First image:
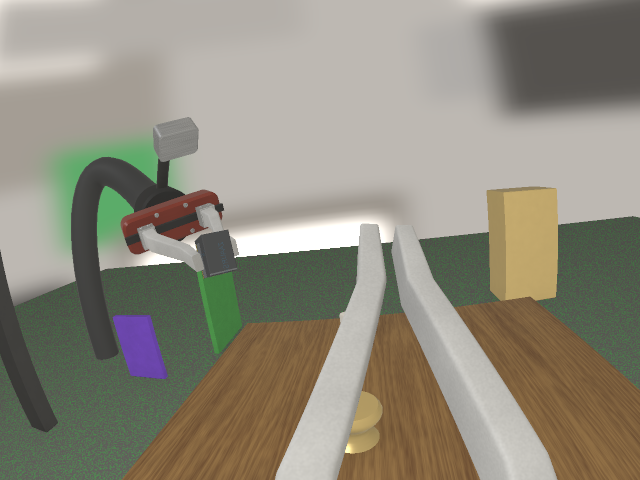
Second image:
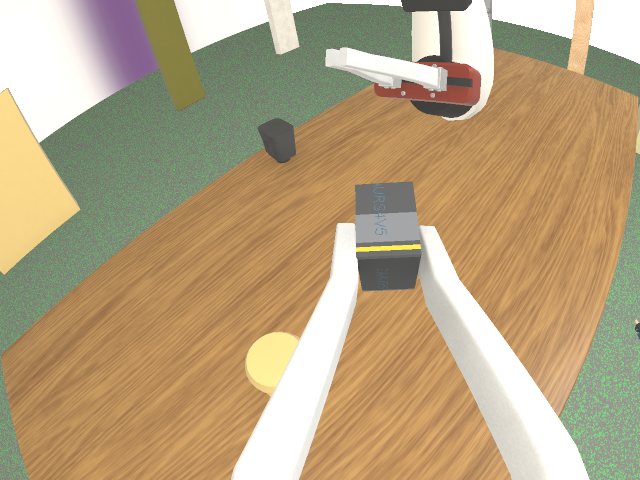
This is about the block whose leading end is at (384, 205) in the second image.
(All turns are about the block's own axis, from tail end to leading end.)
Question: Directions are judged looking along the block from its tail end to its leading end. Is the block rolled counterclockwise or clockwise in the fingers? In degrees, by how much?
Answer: Counterclockwise, 9°
